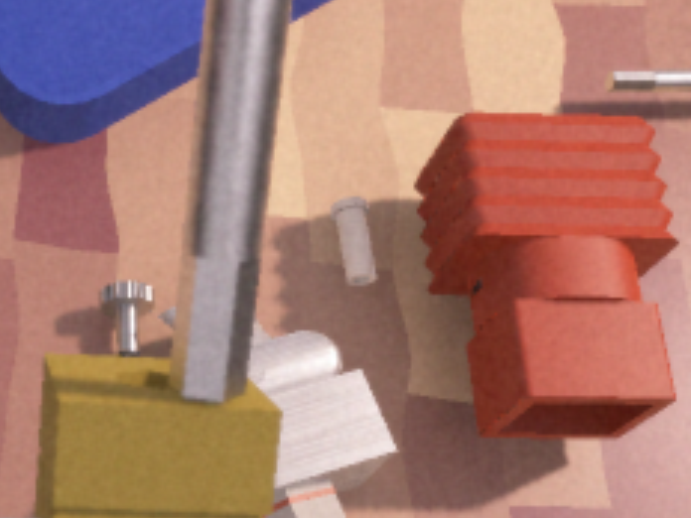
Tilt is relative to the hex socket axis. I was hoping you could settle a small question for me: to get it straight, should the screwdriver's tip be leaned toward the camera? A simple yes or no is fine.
Yes

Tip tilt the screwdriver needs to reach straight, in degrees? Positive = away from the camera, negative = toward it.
-6°

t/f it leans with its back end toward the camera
true

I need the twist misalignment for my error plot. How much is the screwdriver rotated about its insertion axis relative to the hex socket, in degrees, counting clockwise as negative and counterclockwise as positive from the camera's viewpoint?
13°

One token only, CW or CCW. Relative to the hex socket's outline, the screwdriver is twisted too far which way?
CCW

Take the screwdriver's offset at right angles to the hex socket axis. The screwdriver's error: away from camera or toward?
Toward the camera.

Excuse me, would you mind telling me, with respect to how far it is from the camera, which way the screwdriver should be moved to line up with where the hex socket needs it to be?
Farther from the camera

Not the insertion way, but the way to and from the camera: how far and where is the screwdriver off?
4.6 mm too close to the camera

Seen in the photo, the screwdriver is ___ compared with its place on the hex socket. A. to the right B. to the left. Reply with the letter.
A
